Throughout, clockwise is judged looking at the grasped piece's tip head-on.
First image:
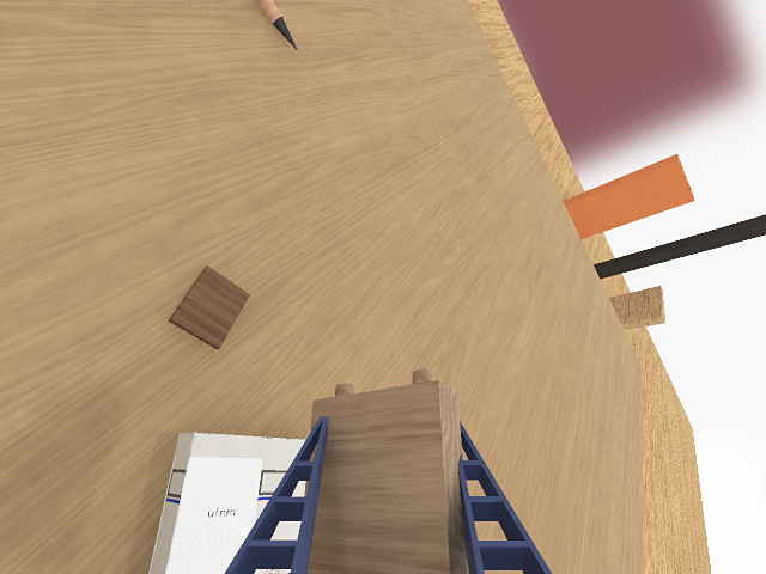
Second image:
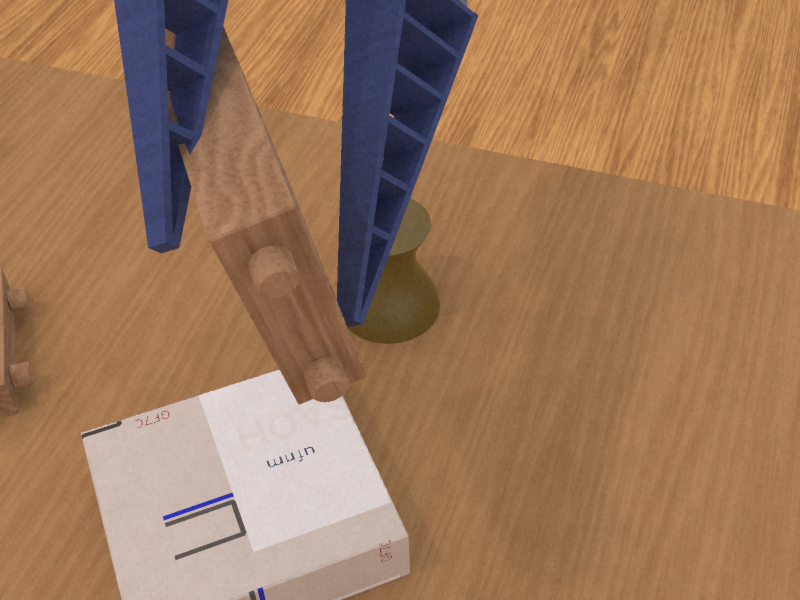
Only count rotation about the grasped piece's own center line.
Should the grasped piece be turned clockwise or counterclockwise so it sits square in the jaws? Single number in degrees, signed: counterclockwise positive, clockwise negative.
31
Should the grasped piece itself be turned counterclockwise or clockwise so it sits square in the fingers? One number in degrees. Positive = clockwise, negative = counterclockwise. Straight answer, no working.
-31
